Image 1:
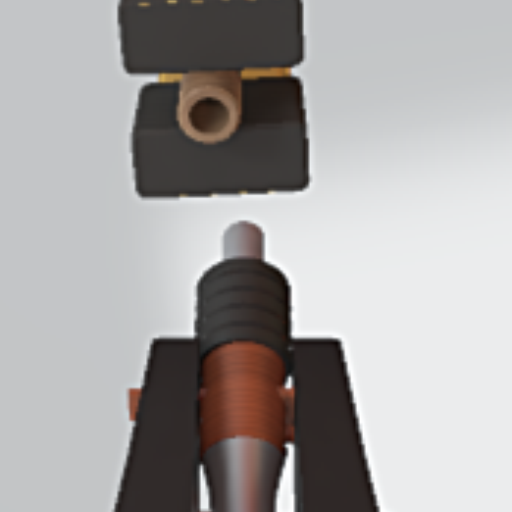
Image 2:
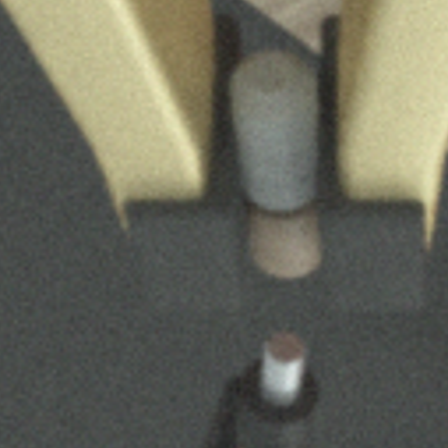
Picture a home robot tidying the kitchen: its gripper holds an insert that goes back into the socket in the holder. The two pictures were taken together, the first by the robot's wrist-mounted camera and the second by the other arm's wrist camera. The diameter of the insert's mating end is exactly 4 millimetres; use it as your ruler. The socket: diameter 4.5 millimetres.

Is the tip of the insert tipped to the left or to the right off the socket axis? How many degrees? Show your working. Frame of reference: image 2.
Tip at (285, 348)
10 mm back along its center line: (277, 399)
If it were straight, that would be at (291, 398)
The difference has a component of 13.4 px to the left
At about 9.26 px/mm, that's 13.4 / 9.26 = 1.4 mm
Its tail end leans asin(1.4 / 10) = 8° that way, so its tip points to the right
=> Right, 8°
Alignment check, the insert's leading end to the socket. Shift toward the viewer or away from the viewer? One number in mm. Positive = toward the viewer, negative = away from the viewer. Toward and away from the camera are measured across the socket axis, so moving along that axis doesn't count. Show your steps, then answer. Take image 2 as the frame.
Image 2: tip at (285, 348), socket at (289, 247)
Image 1: tip at (243, 236), socket at (209, 116)
Let g be the gap along the axis, d the offset away from image 2's camera, and s the offset to the right in image 2
s ≈ -1.4 mm
In image 2 it looks 9.9 mm out along the axis: 0.56 g - 0.83 d - 0.01 s = 9.9
In image 1 it looks 3.9 mm across the axis (right is positive): 1.0 d - 0.01 s = 3.9
Solving: g = 23.4 mm, d = 3.9 mm
=> 3.9
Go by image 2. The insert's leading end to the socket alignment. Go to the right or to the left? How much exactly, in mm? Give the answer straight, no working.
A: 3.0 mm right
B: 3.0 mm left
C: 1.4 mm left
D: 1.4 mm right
D
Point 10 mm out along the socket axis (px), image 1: (206, 157)
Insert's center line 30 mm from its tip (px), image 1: (243, 483)
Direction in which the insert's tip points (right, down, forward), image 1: [0.00, -0.46, 0.89]
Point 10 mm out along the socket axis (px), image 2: (295, 308)
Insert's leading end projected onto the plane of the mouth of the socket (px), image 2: (270, 213)
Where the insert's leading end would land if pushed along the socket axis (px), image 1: (243, 129)
